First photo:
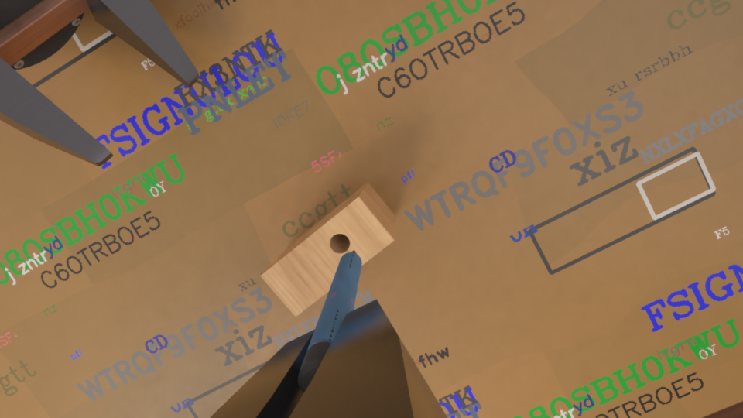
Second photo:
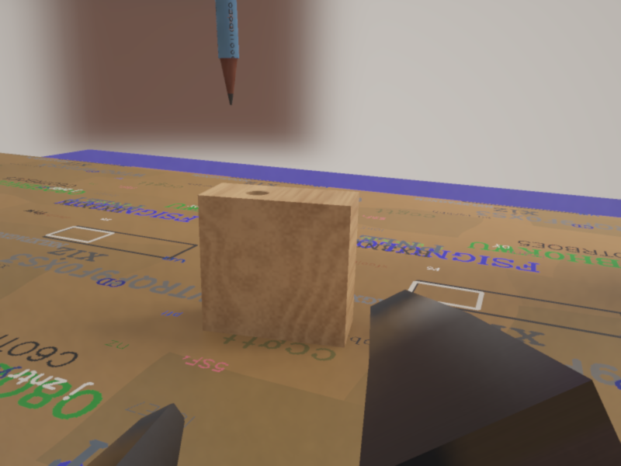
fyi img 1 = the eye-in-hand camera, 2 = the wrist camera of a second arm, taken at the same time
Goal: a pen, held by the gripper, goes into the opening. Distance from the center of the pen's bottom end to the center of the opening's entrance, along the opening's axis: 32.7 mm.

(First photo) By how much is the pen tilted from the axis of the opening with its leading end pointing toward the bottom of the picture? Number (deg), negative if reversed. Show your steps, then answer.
Leading end at (354, 251)
50 mm back along its center line: (342, 294)
If it were straight, that would be at (336, 297)
The difference has a component of 3.0 px toward the top of the picture
At about 3.49 px/mm, that's 3.0 / 3.49 = 0.9 mm
Its tail end leans asin(0.9 / 50) = 1° that way, so its leading end points toward the bottom of the picture
Answer: 1
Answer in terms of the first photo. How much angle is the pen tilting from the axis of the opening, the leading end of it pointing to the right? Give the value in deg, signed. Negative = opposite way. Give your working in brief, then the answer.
Leading end at (354, 251)
50 mm back along its center line: (342, 294)
If it were straight, that would be at (336, 297)
The difference has a component of 6.1 px to the right
At about 3.63 px/mm, that's 6.1 / 3.63 = 1.7 mm
Its tail end leans asin(1.7 / 50) = 2° that way, so its leading end points to the left
Answer: -2
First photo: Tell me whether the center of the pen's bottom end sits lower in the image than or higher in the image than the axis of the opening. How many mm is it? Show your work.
Leading end at (354, 251), opening at (339, 243)
Gap along the axis ≈ 32.7 mm
Pushed straight in, it lands at (361, 232)
Its miss has a component of 11.6 px toward the top of the picture
Scale that way ≈ 2.2 px/mm
Offset = 11.6 / 2.2 = 5.3 mm
Answer: 5.3 mm higher
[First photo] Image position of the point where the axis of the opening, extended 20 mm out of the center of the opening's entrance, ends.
(333, 255)
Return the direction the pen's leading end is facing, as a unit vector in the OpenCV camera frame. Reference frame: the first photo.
[0.02, -0.15, 0.99]
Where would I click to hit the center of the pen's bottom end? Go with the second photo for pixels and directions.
(231, 105)
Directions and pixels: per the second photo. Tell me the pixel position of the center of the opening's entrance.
(257, 192)
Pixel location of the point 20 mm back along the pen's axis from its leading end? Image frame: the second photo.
(228, 49)
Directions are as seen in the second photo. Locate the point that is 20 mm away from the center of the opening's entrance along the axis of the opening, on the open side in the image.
(257, 140)
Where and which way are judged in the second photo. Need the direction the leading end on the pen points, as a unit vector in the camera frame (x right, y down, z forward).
[0.01, 0.96, 0.27]
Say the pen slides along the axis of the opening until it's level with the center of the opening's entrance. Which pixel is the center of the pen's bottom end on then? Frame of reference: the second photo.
(232, 189)
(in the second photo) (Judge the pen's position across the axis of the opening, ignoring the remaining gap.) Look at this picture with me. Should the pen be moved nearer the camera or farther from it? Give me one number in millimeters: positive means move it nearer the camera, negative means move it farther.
+5.4 mm
